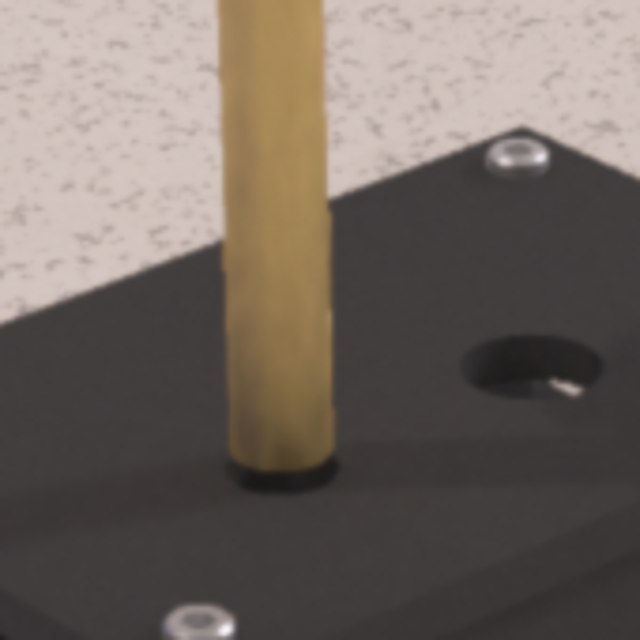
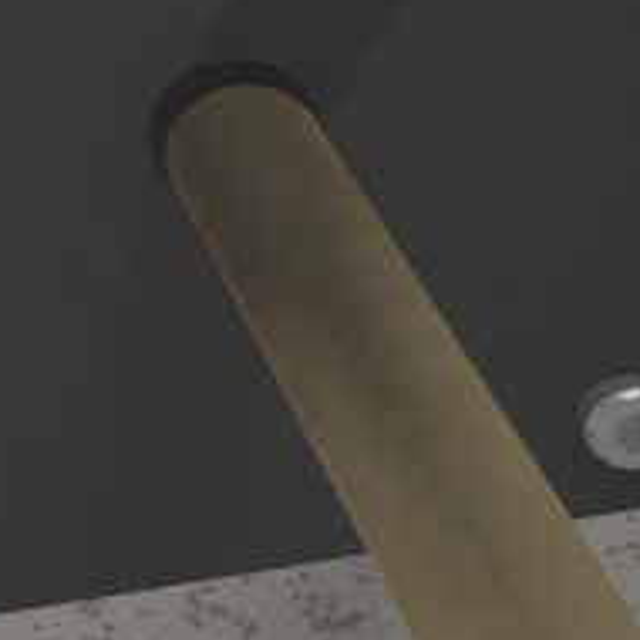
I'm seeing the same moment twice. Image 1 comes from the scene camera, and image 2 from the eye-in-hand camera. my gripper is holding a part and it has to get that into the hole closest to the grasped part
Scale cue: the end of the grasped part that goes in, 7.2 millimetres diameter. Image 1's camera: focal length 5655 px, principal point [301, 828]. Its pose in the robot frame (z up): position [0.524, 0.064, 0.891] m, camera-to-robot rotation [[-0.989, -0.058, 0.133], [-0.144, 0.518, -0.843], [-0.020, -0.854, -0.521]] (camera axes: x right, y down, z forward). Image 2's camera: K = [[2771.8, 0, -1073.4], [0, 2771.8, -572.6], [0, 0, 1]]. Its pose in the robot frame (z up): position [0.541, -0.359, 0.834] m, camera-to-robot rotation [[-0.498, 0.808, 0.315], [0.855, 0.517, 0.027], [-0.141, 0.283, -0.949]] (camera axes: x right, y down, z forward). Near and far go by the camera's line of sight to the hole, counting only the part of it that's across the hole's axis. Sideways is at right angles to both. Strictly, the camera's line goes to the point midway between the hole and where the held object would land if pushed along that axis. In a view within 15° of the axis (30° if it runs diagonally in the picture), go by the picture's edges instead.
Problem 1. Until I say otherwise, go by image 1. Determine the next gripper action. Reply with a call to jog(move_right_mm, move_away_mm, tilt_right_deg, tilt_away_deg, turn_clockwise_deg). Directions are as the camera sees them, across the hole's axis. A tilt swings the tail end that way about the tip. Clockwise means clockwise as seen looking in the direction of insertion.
jog(0.0, 0.0, 0, 0, 0)
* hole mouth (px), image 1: [282, 468]
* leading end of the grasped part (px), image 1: [281, 447]
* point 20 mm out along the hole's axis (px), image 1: [276, 209]
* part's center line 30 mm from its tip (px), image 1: [271, 50]
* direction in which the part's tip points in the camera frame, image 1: [0.02, 0.85, 0.52]
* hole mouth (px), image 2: [232, 132]
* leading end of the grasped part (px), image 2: [243, 151]
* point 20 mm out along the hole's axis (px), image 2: [378, 381]
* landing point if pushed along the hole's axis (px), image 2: [233, 133]
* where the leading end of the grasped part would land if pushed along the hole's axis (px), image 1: [282, 469]
